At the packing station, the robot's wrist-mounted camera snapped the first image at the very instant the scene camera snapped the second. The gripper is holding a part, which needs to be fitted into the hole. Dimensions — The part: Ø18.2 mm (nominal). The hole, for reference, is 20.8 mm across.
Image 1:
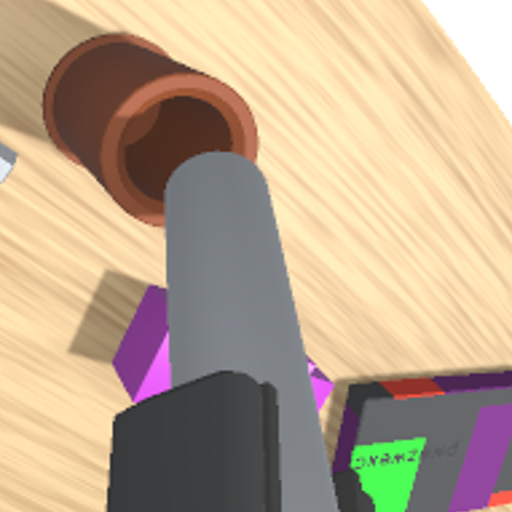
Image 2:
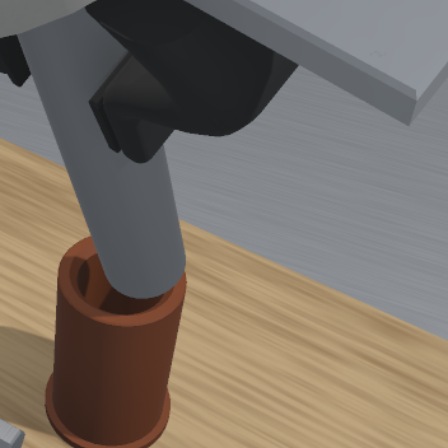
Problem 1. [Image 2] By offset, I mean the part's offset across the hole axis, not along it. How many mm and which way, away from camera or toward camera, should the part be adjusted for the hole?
4.5 mm away from the camera.

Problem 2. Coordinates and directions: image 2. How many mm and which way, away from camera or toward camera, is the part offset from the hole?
4.5 mm toward the camera.

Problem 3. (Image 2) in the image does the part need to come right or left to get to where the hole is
left

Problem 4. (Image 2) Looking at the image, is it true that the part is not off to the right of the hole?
No

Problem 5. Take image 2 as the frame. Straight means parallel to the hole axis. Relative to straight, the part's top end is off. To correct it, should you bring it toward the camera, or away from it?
away

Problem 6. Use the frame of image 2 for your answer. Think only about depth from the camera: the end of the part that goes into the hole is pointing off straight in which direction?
Away from the camera

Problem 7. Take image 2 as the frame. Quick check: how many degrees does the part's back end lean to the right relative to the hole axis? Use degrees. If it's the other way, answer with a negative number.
-11
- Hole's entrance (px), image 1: x=182, y=152
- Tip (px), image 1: x=216, y=196
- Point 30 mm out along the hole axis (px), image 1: x=245, y=200
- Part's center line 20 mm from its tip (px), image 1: x=224, y=260
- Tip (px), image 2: x=144, y=261
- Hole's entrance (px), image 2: x=121, y=275
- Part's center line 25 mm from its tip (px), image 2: x=127, y=203
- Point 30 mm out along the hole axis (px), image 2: x=133, y=179
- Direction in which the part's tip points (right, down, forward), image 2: [0.27, 0.49, 0.83]
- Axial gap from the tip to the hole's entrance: 10.3 mm
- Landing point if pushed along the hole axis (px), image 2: x=139, y=292
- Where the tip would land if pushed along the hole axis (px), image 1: x=197, y=180
